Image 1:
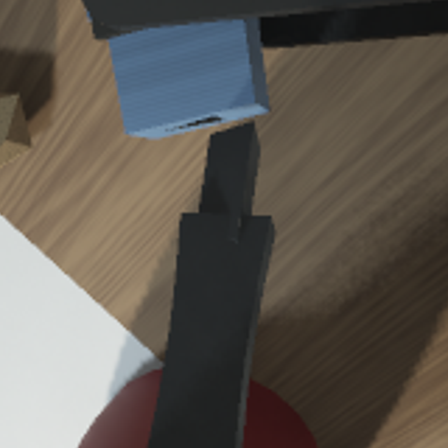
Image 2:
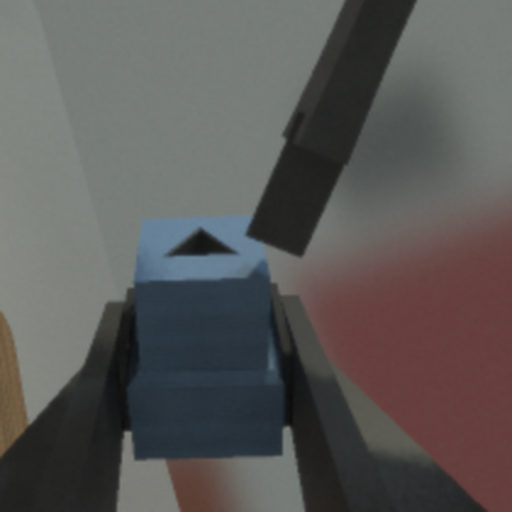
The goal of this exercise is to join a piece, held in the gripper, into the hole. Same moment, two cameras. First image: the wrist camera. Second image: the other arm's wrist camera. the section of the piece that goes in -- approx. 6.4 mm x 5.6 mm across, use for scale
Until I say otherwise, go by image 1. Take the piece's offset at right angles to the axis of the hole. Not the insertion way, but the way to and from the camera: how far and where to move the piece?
8.2 mm farther from the camera
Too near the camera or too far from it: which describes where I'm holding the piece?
Too near the camera.
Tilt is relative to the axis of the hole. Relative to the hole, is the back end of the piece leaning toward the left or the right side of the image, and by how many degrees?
Toward the left side, 16 degrees
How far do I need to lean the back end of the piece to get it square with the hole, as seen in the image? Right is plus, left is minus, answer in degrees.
16°
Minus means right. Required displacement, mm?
4.6 mm
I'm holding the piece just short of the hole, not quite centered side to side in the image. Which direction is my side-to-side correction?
Leftward.
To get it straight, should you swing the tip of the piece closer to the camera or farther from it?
closer
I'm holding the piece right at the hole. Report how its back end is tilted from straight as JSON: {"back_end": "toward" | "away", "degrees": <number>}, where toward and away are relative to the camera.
{"back_end": "toward", "degrees": 23}
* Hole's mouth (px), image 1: [200, 122]
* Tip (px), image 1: [241, 133]
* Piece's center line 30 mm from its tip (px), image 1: [203, 392]
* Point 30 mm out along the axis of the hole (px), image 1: [237, 359]
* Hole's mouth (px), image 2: [200, 245]
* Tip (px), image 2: [270, 243]
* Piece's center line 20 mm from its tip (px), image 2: [352, 59]
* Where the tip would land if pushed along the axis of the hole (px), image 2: [270, 267]
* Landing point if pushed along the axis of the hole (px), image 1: [237, 106]
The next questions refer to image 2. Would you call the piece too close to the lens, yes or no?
Yes
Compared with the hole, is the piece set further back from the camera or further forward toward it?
Further forward
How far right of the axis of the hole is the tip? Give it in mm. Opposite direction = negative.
+7.6
